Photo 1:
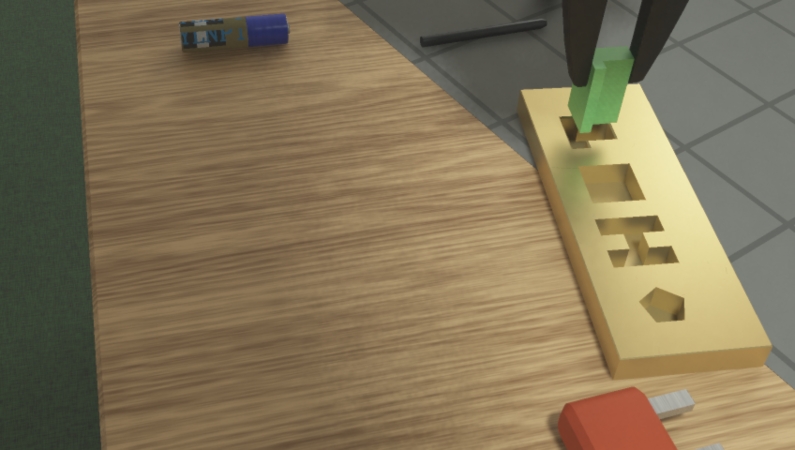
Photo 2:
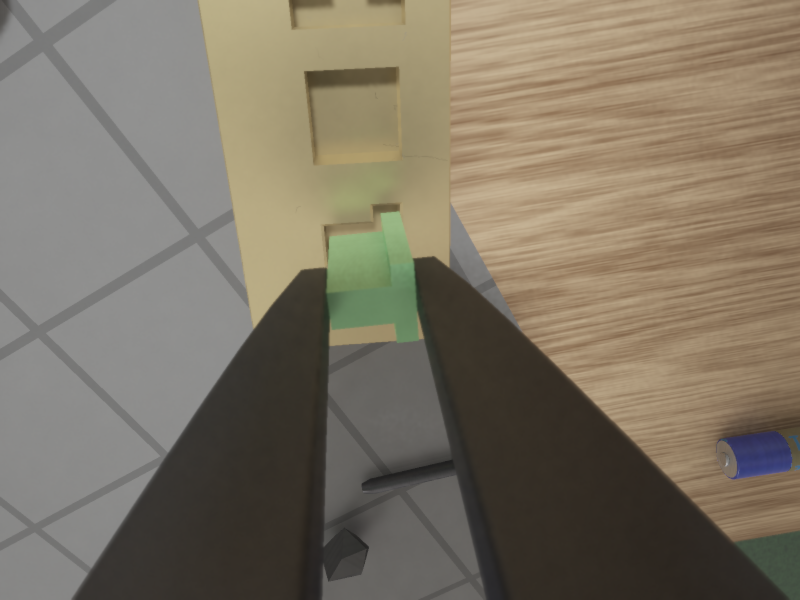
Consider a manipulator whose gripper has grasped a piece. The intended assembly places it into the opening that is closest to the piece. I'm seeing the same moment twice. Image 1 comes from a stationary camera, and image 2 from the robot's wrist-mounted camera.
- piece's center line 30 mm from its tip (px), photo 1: [608, 60]
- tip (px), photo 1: [593, 117]
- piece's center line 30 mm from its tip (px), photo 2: [372, 300]
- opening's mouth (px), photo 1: [589, 131]
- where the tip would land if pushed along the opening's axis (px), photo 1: [589, 134]
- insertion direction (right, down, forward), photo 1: [-0.05, 0.71, 0.71]
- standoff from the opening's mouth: 9.5 mm
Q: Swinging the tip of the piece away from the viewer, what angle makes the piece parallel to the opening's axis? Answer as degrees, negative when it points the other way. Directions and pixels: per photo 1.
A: -2
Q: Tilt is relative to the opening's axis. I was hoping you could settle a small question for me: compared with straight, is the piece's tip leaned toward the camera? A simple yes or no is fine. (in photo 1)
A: No
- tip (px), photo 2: [366, 248]
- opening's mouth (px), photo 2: [363, 243]
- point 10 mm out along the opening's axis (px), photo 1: [593, 112]
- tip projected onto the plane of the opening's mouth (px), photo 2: [365, 235]
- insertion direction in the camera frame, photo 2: [-0.09, -0.46, 0.88]
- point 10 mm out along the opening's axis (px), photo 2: [364, 258]
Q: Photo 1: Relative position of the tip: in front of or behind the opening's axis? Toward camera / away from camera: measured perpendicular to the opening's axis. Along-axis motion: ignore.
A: in front
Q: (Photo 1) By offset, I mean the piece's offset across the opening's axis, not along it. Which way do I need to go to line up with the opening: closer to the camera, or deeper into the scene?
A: Deeper into the scene.
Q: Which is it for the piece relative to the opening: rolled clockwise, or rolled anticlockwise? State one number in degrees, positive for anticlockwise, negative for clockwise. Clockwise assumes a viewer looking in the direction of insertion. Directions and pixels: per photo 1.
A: 2
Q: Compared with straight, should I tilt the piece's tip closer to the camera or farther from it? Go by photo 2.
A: Closer to the camera.
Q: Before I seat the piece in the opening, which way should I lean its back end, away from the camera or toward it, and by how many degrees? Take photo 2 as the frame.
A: Away from the camera, by 2 degrees.
